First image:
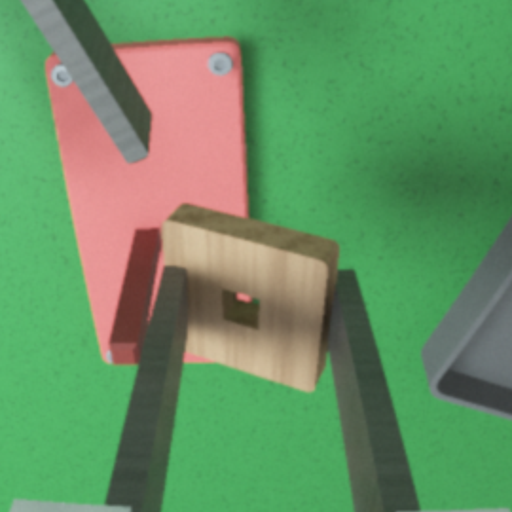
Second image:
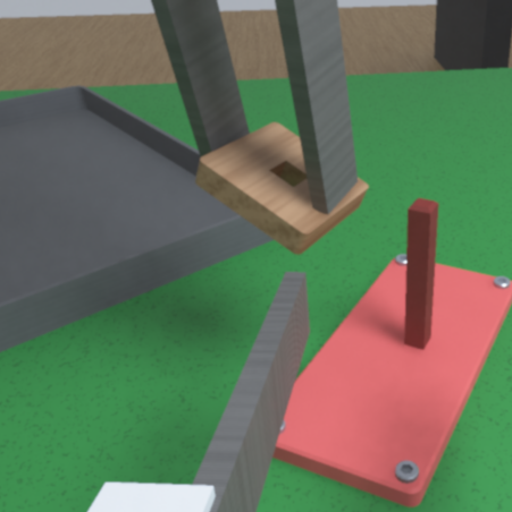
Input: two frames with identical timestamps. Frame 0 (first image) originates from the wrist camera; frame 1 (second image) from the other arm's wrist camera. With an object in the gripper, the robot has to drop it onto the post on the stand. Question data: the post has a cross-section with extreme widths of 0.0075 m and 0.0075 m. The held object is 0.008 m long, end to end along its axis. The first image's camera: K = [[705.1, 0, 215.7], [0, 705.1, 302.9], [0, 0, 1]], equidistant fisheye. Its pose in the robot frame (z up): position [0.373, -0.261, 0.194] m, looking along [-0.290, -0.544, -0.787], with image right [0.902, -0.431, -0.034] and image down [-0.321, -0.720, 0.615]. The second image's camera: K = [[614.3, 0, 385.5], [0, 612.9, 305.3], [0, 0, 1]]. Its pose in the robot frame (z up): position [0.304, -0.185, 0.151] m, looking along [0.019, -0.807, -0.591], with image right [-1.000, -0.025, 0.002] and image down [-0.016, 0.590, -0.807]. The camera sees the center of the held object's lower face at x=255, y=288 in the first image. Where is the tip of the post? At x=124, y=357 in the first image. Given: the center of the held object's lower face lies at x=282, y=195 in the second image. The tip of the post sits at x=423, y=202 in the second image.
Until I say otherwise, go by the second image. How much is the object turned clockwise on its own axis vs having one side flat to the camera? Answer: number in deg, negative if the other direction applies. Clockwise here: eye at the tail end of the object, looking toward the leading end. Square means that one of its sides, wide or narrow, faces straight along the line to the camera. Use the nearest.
24
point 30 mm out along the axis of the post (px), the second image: x=427, y=105
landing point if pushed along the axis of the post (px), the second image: x=284, y=219
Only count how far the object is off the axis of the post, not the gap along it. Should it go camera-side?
No.
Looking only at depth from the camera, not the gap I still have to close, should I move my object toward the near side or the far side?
Toward the far side.
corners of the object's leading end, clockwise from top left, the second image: x=192, y=182, x=269, y=142, x=361, y=206, x=297, y=257
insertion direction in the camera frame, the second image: [0.00, 0.81, 0.59]
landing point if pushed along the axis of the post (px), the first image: x=255, y=267
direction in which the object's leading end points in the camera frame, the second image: [-0.38, 0.65, 0.66]
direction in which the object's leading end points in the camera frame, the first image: [0.44, -0.58, 0.69]
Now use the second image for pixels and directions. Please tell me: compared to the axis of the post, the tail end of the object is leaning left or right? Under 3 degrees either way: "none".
right
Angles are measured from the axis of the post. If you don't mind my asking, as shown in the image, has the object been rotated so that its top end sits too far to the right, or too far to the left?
Its top end sits 22° too far to the right.
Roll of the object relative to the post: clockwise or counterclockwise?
clockwise
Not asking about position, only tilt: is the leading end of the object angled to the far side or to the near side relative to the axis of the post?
far side
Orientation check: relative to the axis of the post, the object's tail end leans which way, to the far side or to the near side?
near side
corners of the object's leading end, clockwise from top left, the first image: x=179, y=200, x=341, y=240, x=325, y=370, x=186, y=326
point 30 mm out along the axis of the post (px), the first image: x=106, y=448
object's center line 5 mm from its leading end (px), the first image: x=246, y=301
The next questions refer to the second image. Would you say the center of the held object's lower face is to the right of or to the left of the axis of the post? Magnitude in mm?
left, 41.8 mm
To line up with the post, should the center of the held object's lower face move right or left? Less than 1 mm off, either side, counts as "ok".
right
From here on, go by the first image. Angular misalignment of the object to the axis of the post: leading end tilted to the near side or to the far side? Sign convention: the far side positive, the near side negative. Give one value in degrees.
-5
